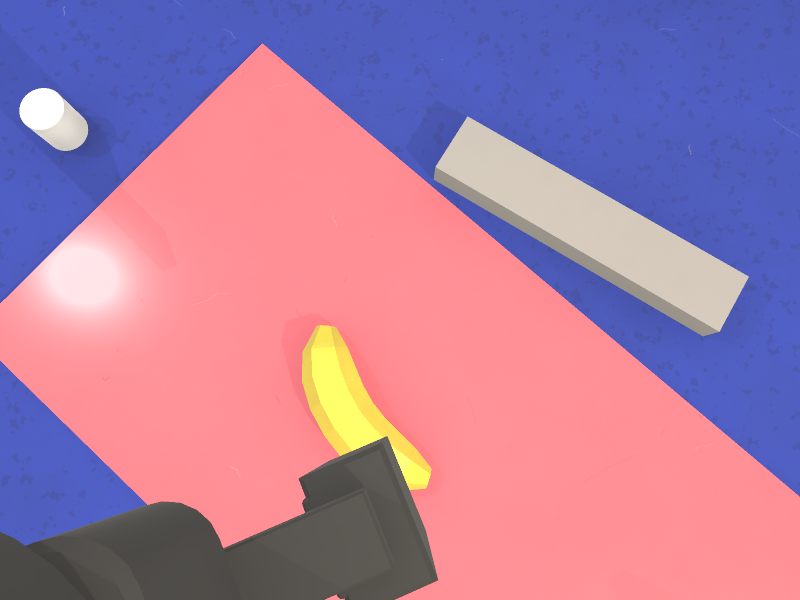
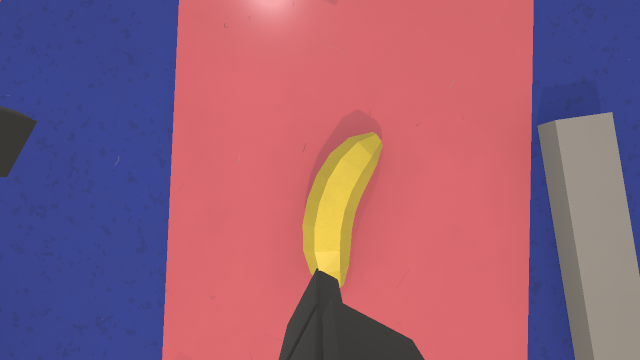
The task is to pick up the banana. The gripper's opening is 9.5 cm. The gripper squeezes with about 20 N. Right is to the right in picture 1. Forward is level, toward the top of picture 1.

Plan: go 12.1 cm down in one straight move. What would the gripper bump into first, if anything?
The banana
